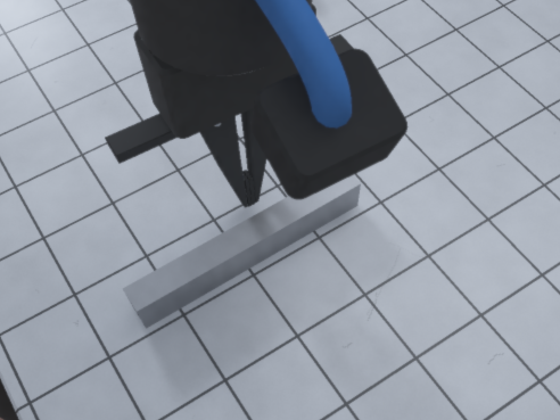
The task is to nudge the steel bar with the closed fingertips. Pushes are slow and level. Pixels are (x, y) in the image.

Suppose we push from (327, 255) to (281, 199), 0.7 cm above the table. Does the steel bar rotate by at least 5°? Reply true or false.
true
